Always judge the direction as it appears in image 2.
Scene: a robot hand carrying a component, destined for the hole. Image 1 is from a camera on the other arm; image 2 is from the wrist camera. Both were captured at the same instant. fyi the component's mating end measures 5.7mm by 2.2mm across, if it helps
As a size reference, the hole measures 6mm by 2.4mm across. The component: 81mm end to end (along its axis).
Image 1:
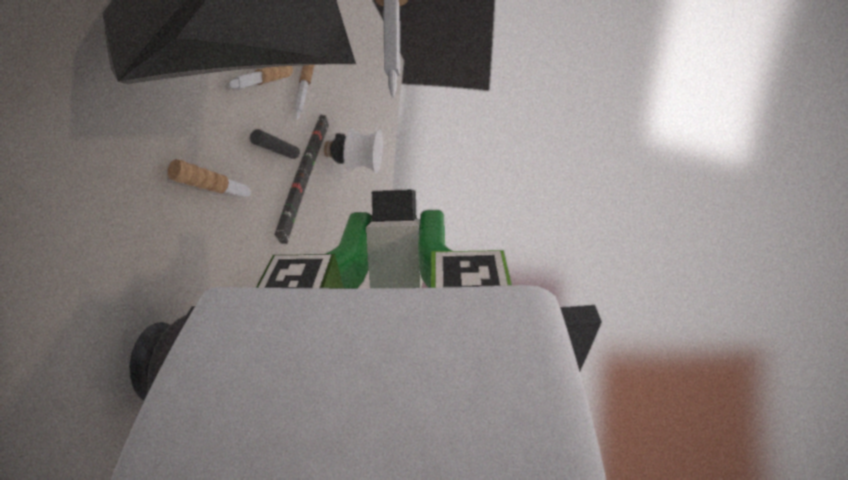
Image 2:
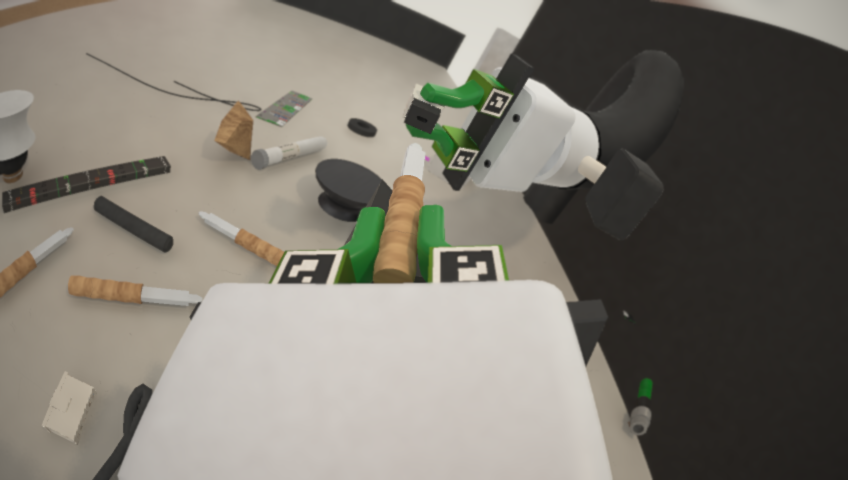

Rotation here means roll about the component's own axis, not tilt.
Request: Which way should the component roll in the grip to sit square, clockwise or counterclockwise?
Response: counterclockwise
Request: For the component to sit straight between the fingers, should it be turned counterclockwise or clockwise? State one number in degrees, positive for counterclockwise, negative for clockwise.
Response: 28
